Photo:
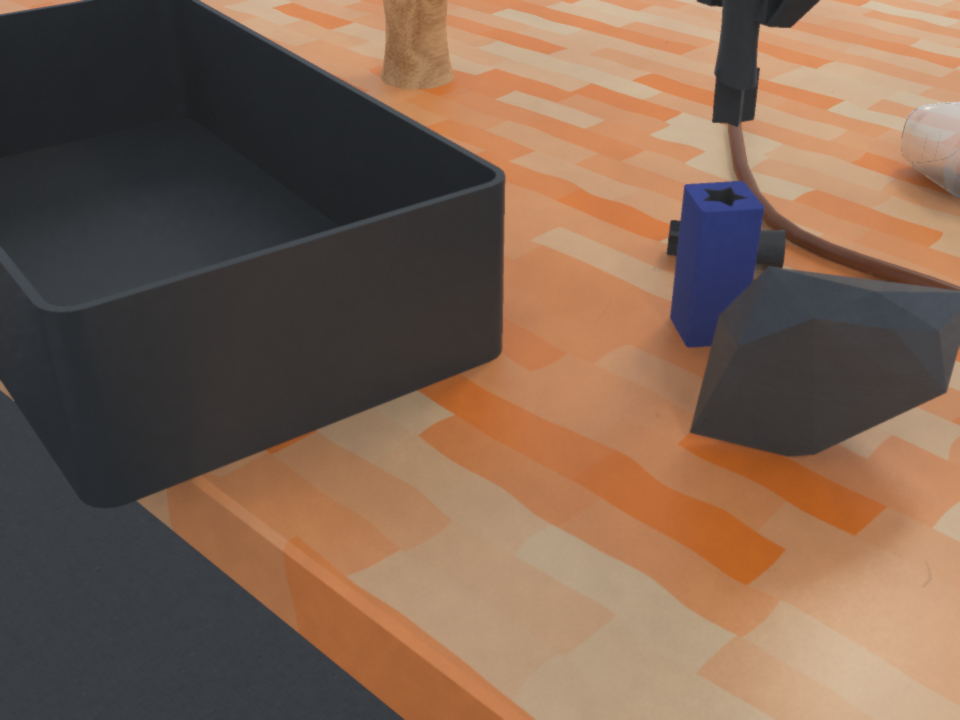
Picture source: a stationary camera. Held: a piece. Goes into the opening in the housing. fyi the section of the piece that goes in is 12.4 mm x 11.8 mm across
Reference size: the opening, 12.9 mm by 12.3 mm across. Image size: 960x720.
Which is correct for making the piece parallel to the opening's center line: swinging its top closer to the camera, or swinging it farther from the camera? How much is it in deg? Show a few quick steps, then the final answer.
Leading end at (730, 119)
30 mm back along its center line: (741, 14)
If it were straight, that would be at (744, 14)
The difference has a component of 0.3 px closer to the camera
At about 1.07 px/mm, that's 0.3 / 1.07 = 0.3 mm
Its top leans asin(0.3 / 30) = 1° that way, so its leading end points farther from the camera
Answer: farther, 1°
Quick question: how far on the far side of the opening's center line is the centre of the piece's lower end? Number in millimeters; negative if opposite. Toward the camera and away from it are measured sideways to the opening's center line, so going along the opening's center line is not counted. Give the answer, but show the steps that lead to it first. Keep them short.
Leading end at (730, 119), opening at (723, 196)
Gap along the axis ≈ 22.0 mm
Pushed straight in, it lands at (721, 189)
Its miss has a component of 6.1 px farther from the camera
Scale that way ≈ 1.41 px/mm
Offset = 6.1 / 1.41 = 4.3 mm
Answer: 4.3
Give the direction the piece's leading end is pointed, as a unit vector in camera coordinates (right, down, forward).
[0.02, 0.84, 0.55]
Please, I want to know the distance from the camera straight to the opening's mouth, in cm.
35.2 cm
